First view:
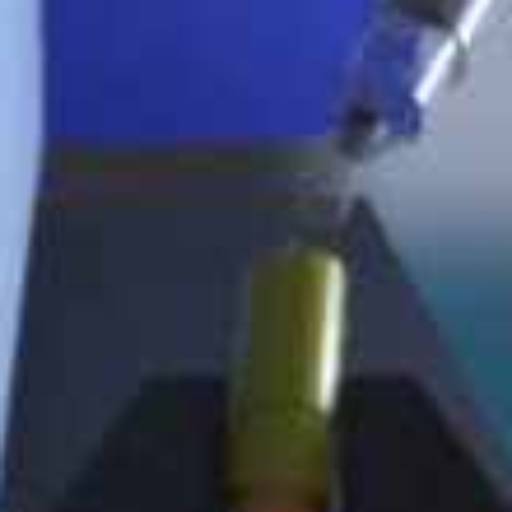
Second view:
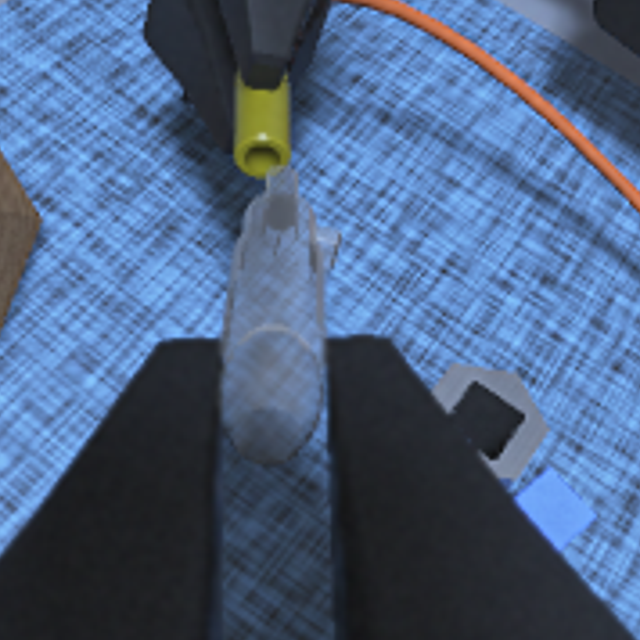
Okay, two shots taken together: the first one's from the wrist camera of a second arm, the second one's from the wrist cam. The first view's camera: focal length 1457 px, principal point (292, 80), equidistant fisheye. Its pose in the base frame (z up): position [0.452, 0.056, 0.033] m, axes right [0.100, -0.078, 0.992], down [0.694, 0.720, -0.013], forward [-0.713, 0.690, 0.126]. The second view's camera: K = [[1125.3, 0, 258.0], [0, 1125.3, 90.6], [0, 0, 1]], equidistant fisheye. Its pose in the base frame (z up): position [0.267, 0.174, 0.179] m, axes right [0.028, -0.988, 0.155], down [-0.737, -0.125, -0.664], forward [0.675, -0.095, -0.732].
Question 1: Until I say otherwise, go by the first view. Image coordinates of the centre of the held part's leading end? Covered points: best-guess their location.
(317, 208)
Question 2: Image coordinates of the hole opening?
(295, 273)
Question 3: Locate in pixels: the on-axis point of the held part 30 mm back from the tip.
(423, 32)
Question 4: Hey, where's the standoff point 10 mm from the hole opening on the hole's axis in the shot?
(302, 189)
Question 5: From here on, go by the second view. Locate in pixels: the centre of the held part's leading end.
(282, 179)
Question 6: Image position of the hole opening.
(262, 158)
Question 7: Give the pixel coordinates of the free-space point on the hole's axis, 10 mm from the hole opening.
(262, 205)
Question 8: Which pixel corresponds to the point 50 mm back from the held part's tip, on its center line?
(272, 361)
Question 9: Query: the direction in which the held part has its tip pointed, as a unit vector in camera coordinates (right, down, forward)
[0.04, -0.31, 0.95]
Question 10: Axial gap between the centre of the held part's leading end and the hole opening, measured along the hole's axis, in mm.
5.5 mm
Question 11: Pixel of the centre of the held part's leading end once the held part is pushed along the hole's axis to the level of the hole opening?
(281, 154)
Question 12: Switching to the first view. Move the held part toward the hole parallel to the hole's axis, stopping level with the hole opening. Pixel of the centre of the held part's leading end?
(313, 255)
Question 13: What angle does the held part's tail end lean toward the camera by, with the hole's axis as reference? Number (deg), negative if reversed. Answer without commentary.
-6
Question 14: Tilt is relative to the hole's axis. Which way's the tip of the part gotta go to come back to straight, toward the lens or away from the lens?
Away
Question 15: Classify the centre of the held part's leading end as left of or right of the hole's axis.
Right
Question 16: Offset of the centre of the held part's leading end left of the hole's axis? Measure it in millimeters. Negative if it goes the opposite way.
-1.4
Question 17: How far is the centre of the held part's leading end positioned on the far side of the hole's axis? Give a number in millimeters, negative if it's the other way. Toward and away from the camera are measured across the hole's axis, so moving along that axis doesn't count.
-2.6
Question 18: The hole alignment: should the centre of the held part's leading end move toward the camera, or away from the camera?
Away
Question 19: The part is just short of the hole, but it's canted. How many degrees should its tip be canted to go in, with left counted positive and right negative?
-19°
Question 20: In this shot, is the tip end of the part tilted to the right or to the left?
It's tilted to the left.
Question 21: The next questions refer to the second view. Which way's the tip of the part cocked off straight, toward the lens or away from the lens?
Away
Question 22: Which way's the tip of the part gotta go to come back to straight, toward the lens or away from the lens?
Toward
